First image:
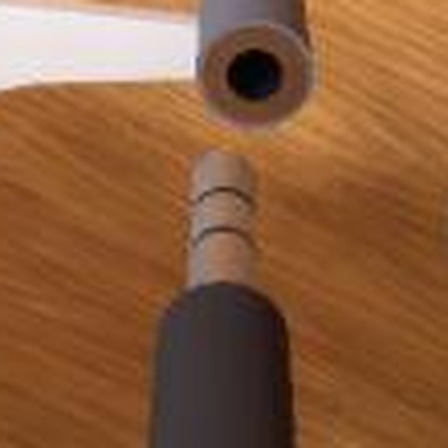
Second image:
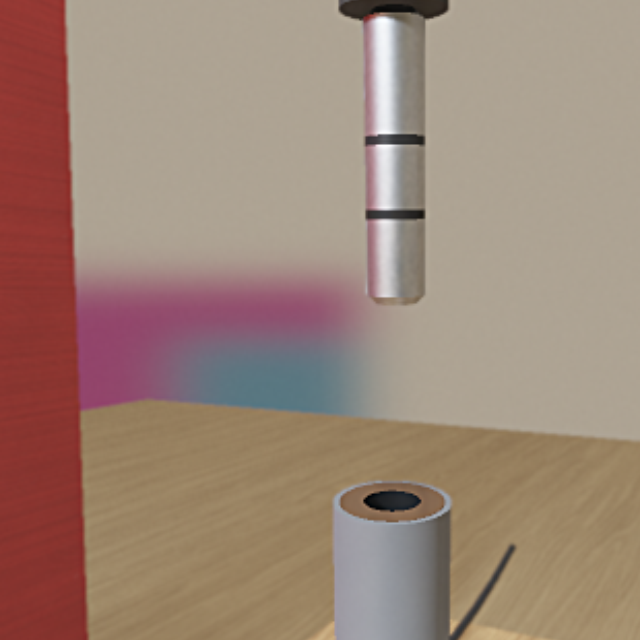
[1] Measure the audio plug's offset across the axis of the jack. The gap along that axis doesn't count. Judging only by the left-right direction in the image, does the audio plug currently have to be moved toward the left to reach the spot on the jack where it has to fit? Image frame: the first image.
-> No
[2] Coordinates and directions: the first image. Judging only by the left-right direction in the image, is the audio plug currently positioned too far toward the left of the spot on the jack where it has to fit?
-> Yes
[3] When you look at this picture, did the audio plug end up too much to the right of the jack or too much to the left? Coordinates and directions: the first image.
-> left
